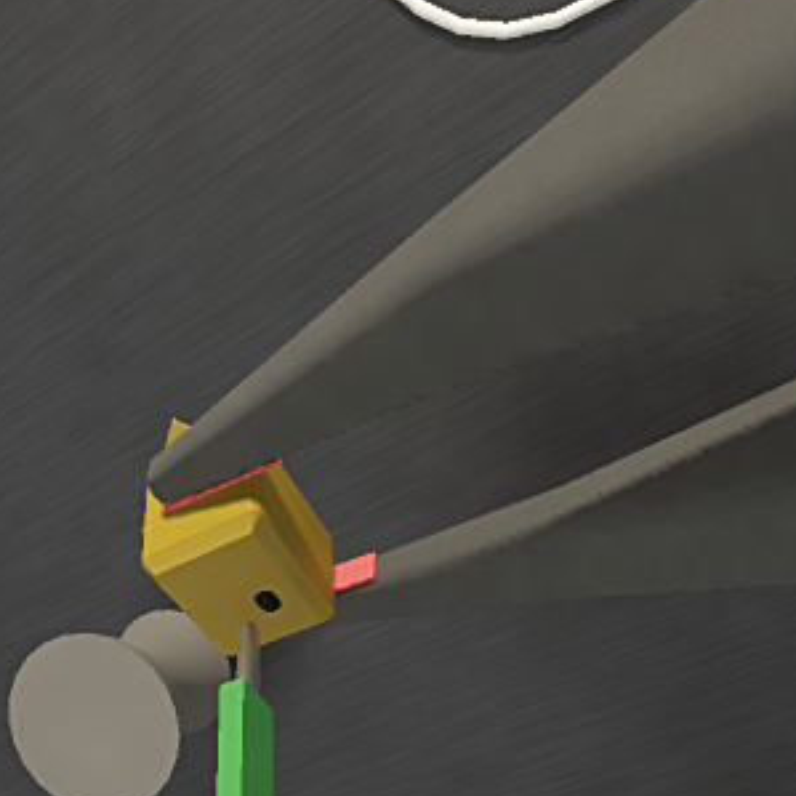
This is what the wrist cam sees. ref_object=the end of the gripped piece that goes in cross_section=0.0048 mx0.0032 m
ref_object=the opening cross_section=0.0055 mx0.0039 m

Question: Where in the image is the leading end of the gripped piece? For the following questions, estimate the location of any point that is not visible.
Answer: [248, 628]

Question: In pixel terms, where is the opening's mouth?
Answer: [267, 601]

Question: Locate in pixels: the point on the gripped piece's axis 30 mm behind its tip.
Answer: [245, 774]

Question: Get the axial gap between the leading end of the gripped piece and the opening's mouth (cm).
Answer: 0.3 cm

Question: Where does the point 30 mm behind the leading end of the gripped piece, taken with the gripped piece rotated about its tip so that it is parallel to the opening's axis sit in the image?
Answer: [247, 771]

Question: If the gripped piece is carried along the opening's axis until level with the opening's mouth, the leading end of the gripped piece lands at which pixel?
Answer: [248, 614]

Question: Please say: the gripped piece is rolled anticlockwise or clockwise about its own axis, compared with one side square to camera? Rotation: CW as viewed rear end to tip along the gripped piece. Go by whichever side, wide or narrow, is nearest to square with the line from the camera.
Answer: anticlockwise

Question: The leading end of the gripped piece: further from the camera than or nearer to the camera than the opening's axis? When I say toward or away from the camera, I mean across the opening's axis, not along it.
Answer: further

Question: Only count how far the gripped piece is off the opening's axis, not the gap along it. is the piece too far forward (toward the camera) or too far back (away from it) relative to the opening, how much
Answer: too far back, 3 mm

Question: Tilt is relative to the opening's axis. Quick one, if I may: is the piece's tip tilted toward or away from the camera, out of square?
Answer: Toward

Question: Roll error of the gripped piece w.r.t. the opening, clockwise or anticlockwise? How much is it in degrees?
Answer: Hard to tell from this view: probably between 13 degrees clockwise and 20 degrees anticlockwise. I'd look again from closer, or from another side.
